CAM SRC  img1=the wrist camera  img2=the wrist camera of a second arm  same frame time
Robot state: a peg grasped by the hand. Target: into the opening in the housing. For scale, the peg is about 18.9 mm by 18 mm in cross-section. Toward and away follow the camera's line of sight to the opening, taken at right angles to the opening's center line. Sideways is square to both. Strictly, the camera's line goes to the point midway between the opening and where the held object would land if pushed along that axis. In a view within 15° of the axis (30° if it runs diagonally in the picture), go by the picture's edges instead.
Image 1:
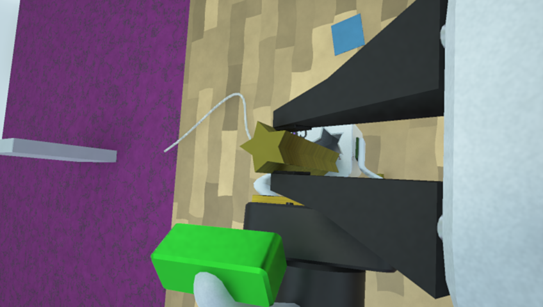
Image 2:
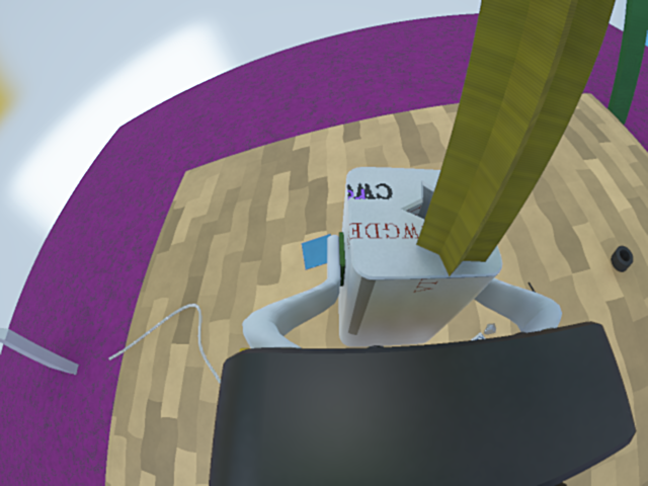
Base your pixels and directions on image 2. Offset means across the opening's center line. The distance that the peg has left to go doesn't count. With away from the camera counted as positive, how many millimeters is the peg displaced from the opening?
-10 mm
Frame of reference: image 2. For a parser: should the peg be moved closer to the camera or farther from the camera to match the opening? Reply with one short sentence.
It should be moved farther from the camera.
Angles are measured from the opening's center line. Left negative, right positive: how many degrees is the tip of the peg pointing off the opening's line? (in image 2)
3°
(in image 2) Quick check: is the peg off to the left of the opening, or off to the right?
It's off to the right.
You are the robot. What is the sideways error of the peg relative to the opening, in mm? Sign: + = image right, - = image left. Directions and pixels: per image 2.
+7 mm
